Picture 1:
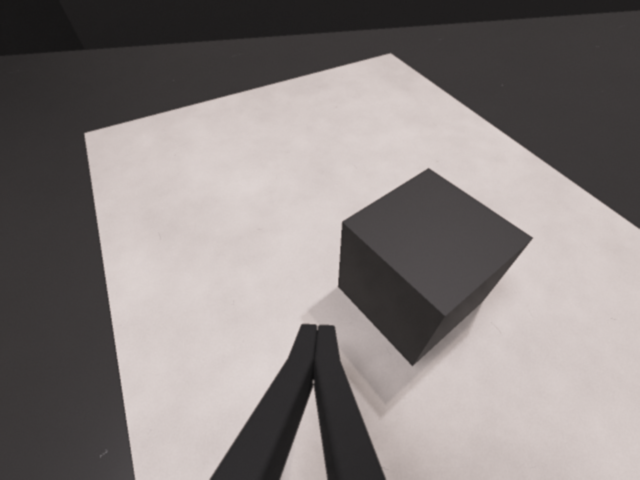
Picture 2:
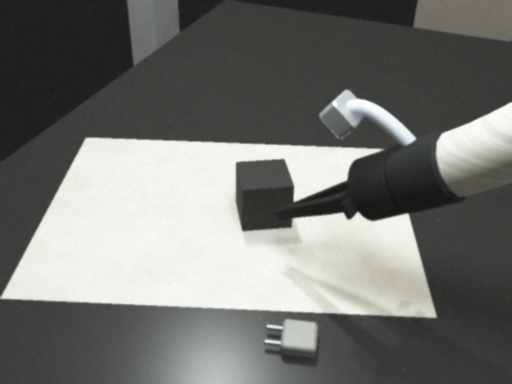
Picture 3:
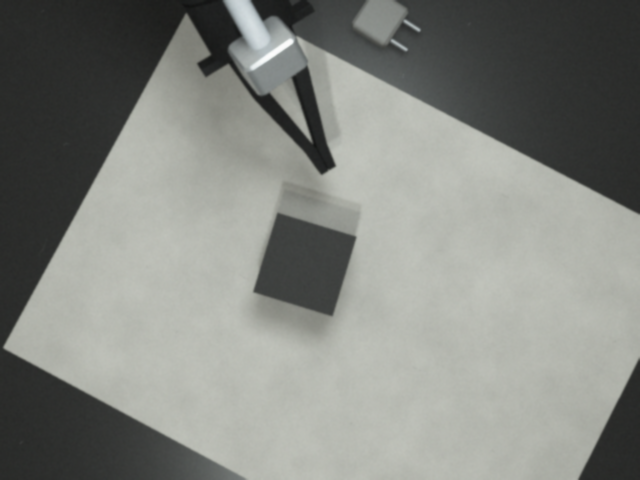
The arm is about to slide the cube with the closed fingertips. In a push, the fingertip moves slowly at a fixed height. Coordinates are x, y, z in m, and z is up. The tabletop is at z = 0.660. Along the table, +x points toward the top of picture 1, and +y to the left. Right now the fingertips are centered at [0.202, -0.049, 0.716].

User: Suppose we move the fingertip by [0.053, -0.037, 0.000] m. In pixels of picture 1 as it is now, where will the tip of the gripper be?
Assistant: [395, 231]

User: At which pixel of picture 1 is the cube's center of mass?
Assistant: [420, 266]

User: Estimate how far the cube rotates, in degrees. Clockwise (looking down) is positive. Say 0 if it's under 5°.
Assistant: 19

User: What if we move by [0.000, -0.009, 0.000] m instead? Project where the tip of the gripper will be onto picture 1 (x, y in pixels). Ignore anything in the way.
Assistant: [340, 339]

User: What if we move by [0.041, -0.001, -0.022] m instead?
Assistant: [321, 277]
